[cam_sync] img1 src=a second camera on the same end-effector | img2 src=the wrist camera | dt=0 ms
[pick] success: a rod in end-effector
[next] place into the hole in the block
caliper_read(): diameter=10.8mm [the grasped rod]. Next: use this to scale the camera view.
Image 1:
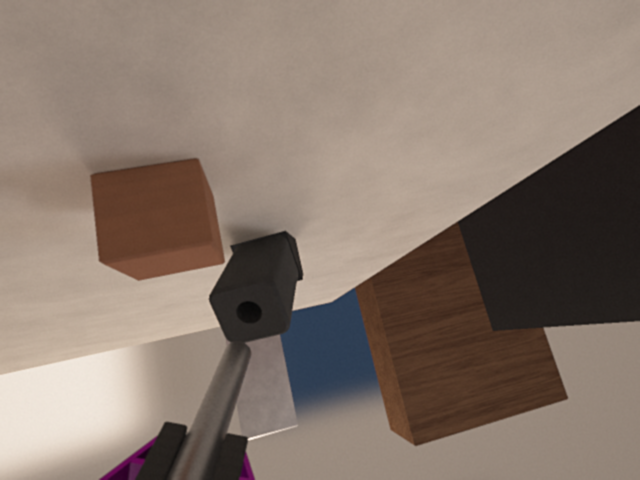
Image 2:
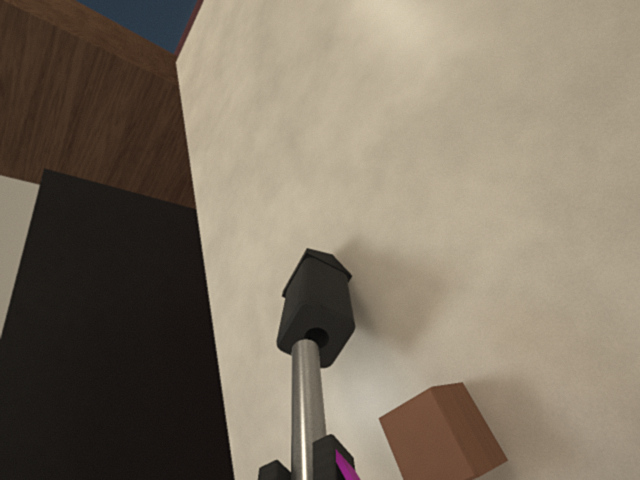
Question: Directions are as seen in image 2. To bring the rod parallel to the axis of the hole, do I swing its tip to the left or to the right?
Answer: Right
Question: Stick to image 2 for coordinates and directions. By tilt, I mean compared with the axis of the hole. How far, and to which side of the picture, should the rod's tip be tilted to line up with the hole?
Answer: 4° to the right
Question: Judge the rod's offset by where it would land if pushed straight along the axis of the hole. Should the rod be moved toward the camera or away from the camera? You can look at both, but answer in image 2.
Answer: away from the camera
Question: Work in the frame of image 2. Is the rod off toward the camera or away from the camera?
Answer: toward the camera
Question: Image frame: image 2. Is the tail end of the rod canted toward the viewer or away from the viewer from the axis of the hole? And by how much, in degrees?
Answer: 6° away
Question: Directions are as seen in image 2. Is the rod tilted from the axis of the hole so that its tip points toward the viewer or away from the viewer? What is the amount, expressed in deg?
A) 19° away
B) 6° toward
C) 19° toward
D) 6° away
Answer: B
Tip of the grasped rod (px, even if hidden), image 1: (238, 351)
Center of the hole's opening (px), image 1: (249, 312)
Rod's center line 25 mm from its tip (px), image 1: (223, 390)
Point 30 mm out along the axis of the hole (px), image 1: (233, 356)
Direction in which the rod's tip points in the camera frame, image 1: [0.00, -0.25, 0.97]
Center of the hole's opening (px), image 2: (316, 338)
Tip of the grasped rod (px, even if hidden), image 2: (305, 348)
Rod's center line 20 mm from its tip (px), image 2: (306, 388)
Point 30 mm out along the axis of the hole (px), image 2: (315, 385)
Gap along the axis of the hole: 17 mm
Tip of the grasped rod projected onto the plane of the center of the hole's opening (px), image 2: (306, 325)
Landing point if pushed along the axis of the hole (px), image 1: (246, 327)
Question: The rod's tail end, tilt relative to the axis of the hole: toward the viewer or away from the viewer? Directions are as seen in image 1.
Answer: Toward
